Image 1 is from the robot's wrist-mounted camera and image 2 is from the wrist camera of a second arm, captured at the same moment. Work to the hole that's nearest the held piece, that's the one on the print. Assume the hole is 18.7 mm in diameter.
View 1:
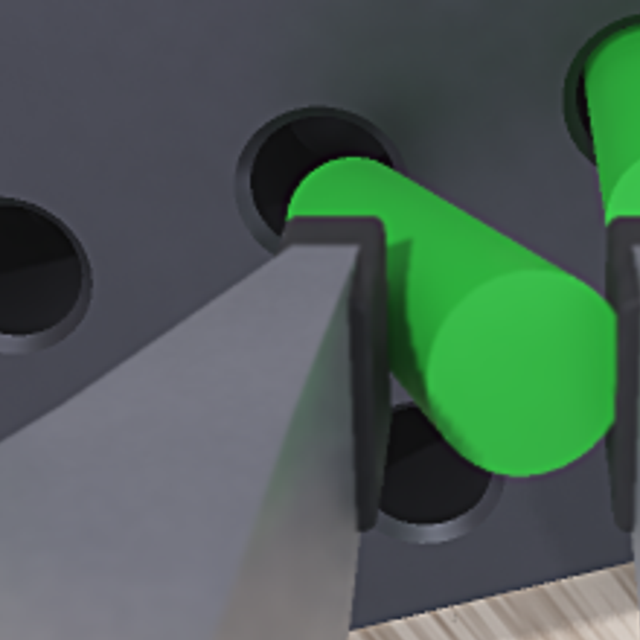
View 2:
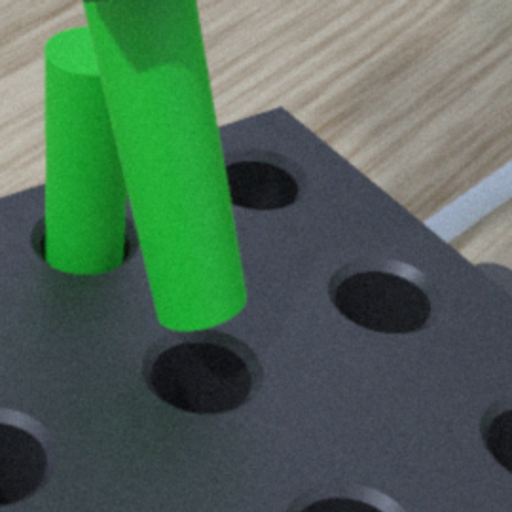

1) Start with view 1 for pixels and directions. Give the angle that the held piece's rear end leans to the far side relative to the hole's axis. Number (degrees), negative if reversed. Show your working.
Leading end at x=352, y=222
50 mm back along its center line: x=454, y=309
If it were straight, that would be at x=301, y=436
The difference has a component of 143.2 px to the near side
At about 9.91 px/mm, that's 143.2 / 9.91 = 14.5 mm
Its rear end leans asin(14.5 / 50) = 17° that way, so its leading end points to the far side
Answer: -17
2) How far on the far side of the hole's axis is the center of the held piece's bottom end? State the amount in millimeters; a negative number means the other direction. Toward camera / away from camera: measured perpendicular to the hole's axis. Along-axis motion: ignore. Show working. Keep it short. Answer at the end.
View 1: leading end at x=352, y=222, hole at x=322, y=190
View 2: leading end at x=201, y=306, hole at x=202, y=369
Let g be the gap along the axis, d the offset away from view 1's camera, and s the offset to the right in view 1
s ≈ 4.7 mm
In view 1 it looks 2.7 mm out along the axis: 0.38 g + 0.92 d - 0.03 s = 2.7
In view 2 it looks 10.9 mm out along the axis: 0.73 g + 0.1 d + 0.68 s = 10.9
Solving: g = 10.7 mm, d = -1.3 mm
Answer: -1.3
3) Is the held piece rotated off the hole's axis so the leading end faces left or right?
Left
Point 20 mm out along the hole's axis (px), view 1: x=302, y=253
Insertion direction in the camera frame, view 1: [0.00, -0.36, 0.93]
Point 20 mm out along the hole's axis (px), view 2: x=217, y=281
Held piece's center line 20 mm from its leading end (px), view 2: x=179, y=197
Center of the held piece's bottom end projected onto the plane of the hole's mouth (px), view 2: x=194, y=351
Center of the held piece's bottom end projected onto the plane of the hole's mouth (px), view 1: x=360, y=190
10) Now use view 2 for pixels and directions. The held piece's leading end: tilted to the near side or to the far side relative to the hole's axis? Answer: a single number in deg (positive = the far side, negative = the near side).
-10
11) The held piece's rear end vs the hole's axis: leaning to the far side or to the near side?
Far side
